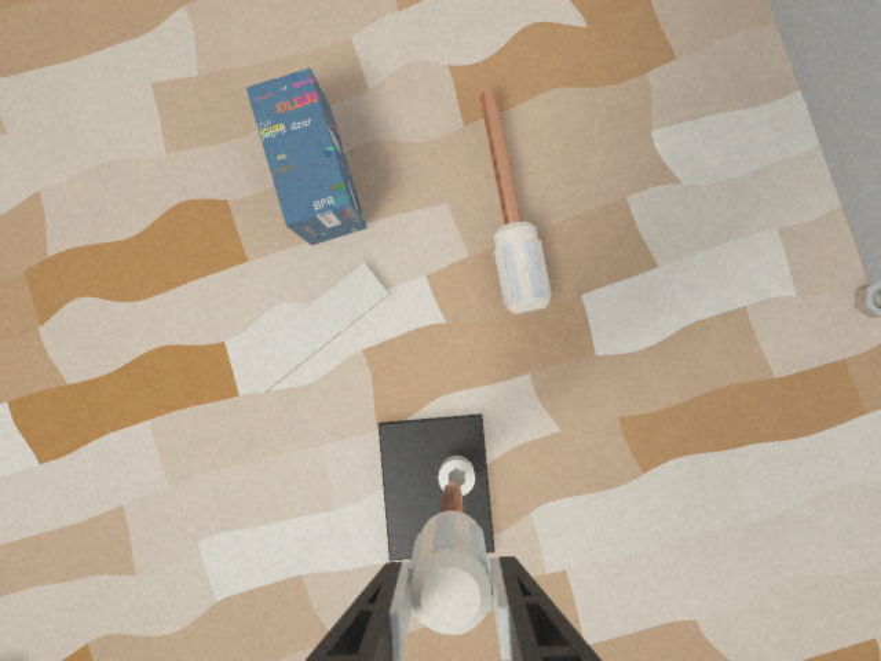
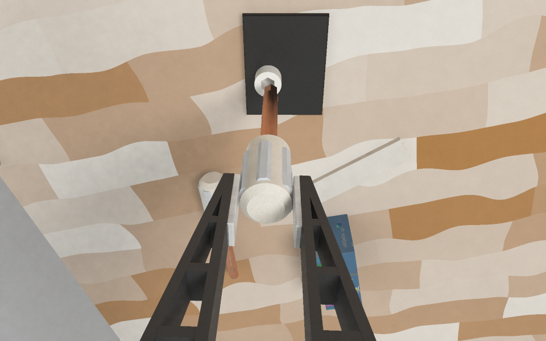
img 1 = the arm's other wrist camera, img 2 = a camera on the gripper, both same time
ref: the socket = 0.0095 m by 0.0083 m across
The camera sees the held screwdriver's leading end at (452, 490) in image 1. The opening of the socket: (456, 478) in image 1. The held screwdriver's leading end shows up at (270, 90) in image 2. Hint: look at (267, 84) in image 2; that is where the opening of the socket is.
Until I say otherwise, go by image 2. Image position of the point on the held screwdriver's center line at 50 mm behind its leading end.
(269, 130)

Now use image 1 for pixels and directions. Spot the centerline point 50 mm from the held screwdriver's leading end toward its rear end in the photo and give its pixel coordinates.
(452, 523)

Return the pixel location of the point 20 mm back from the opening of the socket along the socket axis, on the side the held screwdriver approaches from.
(456, 488)

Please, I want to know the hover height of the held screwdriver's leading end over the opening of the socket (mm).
13.0 mm

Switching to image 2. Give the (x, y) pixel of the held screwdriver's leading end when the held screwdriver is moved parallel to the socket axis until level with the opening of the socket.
(271, 81)

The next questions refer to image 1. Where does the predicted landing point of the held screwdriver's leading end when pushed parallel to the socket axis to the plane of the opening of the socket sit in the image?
(452, 483)

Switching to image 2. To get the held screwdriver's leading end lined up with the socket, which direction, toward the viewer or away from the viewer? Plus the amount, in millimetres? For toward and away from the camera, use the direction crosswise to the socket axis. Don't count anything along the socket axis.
Away, 2.4 mm

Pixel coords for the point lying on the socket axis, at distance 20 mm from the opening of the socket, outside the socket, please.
(267, 98)

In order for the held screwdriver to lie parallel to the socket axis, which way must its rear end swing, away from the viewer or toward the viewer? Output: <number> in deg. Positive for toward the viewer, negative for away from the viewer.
0

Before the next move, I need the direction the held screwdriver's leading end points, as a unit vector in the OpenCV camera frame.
[0.01, -0.58, 0.82]

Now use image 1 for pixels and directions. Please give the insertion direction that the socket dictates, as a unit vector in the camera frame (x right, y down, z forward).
[0.03, 0.05, 1.00]

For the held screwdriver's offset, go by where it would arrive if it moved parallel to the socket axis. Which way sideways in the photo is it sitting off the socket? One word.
left

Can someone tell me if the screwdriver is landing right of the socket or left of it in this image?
It's landing left of it.

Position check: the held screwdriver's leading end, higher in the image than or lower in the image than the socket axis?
Lower

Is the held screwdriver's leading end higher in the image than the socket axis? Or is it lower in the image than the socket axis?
Lower
